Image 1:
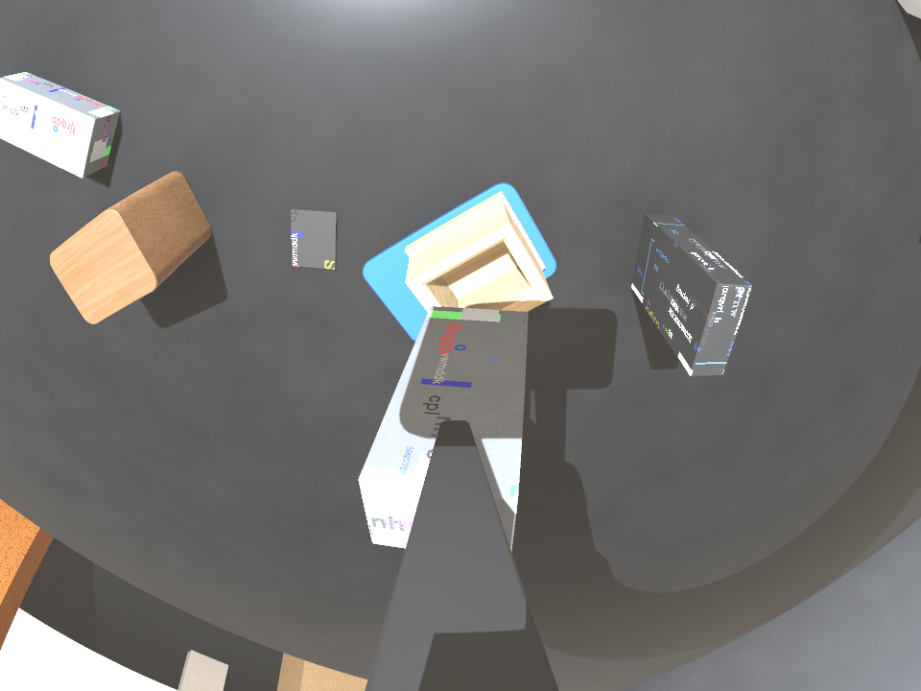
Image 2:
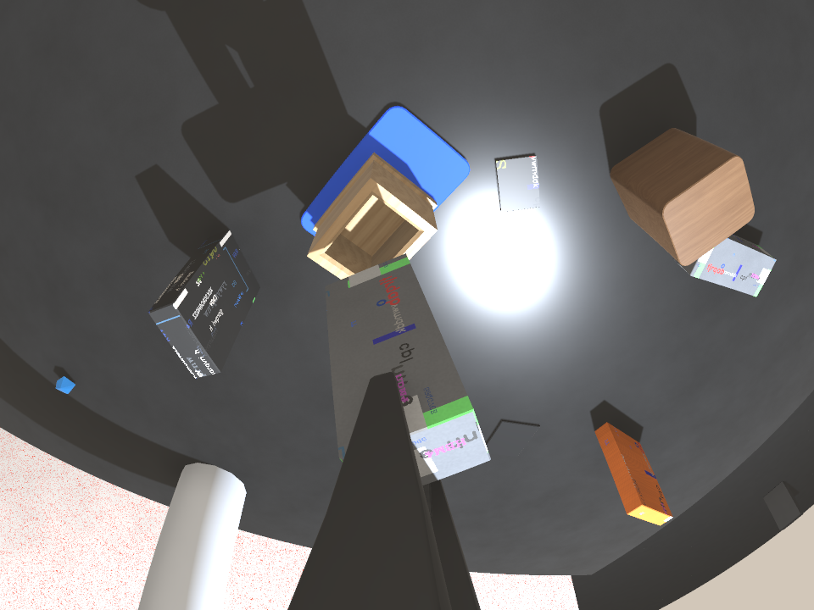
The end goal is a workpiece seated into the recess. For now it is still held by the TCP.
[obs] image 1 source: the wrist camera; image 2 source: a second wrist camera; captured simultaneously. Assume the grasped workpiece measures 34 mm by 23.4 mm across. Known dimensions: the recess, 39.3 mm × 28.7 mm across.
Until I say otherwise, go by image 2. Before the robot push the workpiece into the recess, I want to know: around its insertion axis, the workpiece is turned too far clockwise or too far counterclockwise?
Too far clockwise
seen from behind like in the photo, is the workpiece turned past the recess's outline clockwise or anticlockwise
clockwise
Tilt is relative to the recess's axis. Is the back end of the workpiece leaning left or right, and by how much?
Right, 9°
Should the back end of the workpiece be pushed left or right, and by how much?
Left, 9°
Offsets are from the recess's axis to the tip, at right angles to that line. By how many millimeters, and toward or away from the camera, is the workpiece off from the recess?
1.2 mm away from the camera.
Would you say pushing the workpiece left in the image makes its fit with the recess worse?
No
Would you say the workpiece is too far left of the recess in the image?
No
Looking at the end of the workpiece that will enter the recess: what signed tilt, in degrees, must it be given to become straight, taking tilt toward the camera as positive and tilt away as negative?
2°
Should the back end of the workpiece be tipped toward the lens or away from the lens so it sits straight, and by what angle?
Away from the lens, 2°
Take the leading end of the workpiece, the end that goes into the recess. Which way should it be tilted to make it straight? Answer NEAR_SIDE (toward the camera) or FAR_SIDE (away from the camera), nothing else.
NEAR_SIDE
